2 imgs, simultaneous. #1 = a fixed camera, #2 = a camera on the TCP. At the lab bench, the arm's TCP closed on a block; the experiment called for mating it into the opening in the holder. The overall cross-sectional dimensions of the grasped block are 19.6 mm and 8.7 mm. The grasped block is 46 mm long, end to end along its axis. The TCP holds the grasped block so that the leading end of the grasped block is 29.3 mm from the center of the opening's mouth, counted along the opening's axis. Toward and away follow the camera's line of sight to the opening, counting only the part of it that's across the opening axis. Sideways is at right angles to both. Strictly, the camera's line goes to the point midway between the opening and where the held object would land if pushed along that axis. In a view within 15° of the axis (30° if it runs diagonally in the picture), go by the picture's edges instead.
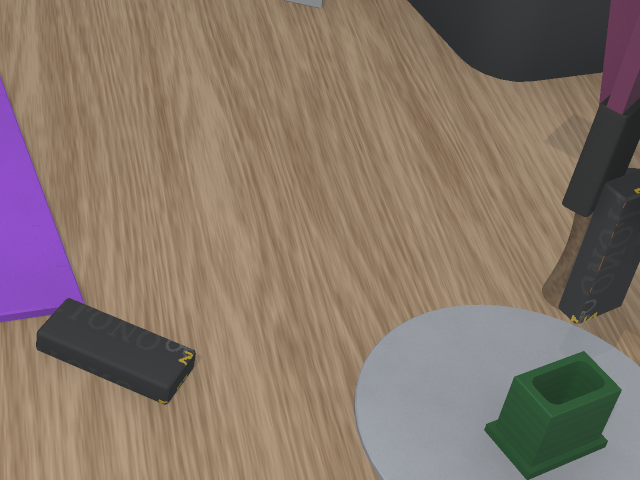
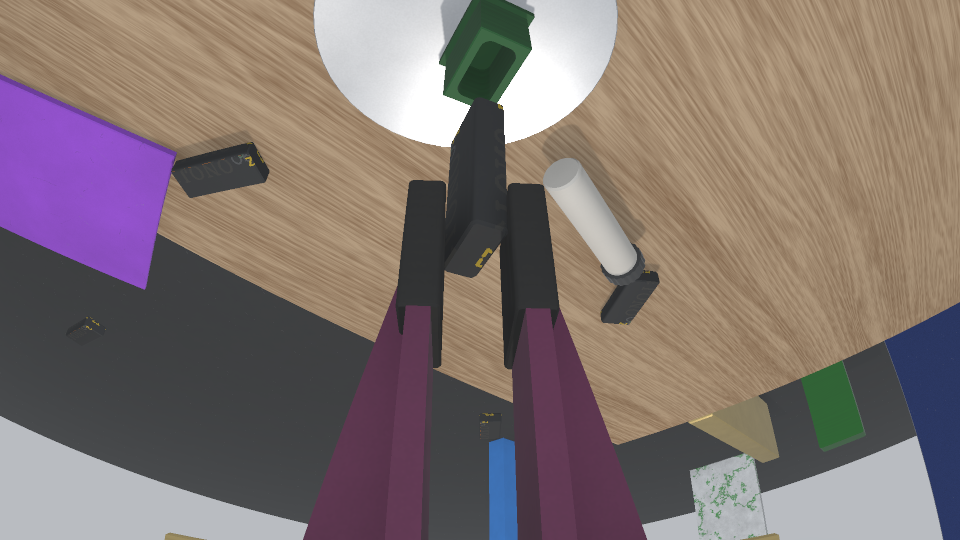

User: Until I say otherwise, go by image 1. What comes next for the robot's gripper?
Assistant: Roll the block 3° clockwise, as seen from its tail end. Move the block 2.9 mm right. Then slide it straight in.

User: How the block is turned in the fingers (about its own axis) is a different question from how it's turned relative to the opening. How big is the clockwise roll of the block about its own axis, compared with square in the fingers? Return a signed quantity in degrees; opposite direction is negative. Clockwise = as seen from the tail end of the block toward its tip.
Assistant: 21
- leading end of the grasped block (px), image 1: (589, 307)
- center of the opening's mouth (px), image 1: (568, 382)
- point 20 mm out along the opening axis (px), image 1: (588, 335)
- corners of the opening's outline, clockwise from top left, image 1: (527, 379), (583, 358), (609, 385), (553, 407)
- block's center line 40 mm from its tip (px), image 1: (632, 199)
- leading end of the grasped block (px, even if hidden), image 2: (476, 125)
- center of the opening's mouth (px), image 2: (486, 72)
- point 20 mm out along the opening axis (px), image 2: (486, 107)
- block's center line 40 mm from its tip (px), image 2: (474, 232)
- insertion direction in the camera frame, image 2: [0.00, -0.79, 0.61]
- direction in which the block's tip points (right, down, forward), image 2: [0.01, -0.80, 0.60]
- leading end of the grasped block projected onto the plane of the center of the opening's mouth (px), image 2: (477, 72)
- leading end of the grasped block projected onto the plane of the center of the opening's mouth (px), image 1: (560, 377)

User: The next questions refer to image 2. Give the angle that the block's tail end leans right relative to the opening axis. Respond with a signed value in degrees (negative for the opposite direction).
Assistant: -1

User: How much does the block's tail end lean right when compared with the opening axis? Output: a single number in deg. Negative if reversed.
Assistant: -1

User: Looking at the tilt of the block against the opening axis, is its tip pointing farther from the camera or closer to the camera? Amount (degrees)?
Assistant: closer, 1°
